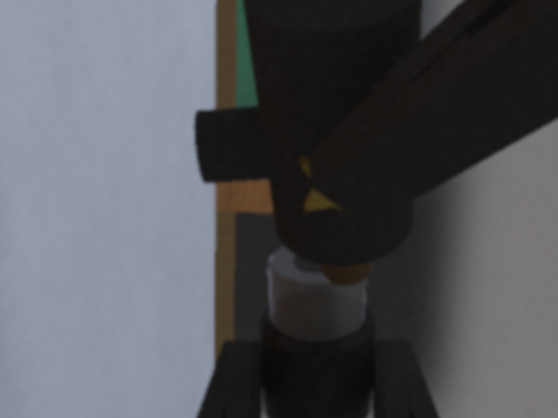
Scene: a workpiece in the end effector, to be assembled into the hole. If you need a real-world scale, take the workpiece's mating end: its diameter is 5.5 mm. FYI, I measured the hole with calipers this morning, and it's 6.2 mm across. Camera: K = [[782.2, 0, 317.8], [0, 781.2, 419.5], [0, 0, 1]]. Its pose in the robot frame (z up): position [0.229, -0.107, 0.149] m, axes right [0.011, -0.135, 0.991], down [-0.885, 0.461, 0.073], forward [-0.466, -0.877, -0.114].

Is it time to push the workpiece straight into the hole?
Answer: Not yet. Swing the workpiece's tail end 4 degrees to the right and 14 degrees away from the viewer, pivoting on its tip. Shift the workpiece 3 mm to the left and 12 mm away from the viewer. Then push it straight in.
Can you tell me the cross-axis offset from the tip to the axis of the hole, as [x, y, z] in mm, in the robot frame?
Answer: [2.4, -10.9, -4.7]
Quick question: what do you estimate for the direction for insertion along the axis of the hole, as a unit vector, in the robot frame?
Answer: [-0.98, -0.21, -0.02]
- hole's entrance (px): (317,260)
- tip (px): (346,269)
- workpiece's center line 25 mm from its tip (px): (335,46)
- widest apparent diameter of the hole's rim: 50 px
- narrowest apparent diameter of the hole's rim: 24 px
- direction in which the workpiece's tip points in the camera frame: [0.07, 0.58, 0.81]
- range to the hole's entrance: 9.9 cm
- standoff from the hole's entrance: 5 mm
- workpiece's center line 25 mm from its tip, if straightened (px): (354,17)
